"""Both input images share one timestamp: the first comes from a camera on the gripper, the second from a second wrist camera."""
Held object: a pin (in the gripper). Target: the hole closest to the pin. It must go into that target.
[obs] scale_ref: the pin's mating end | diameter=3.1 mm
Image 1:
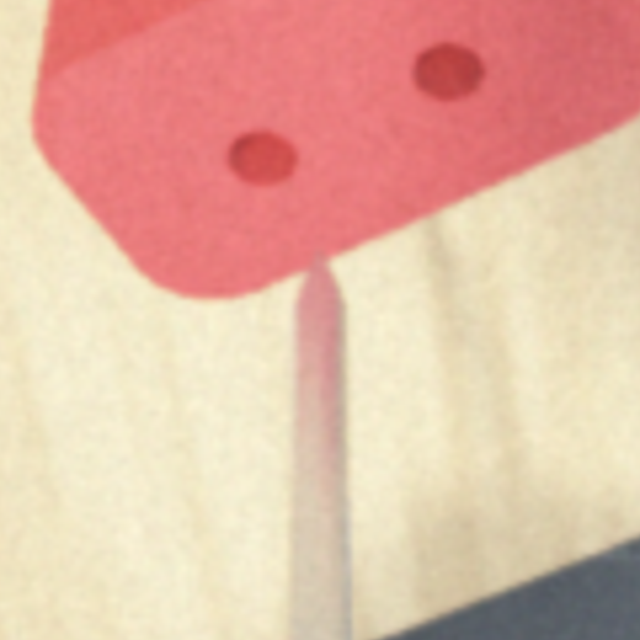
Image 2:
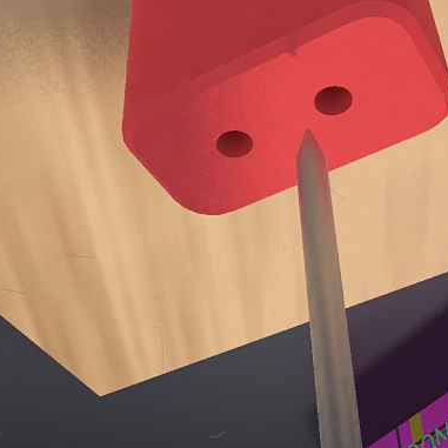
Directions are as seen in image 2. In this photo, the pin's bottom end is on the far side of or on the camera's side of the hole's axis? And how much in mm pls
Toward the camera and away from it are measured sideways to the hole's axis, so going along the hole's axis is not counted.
2.1 mm to the camera's side
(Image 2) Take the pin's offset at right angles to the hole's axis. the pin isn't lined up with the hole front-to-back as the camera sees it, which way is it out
forward, toward the camera
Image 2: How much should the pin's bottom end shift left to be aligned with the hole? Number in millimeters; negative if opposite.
-3.0
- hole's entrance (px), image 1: x=262, y=158
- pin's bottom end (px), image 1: x=320, y=251
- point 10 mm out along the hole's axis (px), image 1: x=257, y=274
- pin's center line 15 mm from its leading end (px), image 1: x=320, y=443
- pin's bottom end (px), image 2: x=307, y=130
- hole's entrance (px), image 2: x=333, y=100
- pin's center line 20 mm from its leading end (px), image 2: x=324, y=285
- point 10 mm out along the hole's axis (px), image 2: x=343, y=167
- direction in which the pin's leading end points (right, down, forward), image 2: [0.00, -0.68, 0.74]
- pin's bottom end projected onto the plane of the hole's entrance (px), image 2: x=302, y=89
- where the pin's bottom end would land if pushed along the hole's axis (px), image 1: x=320, y=180
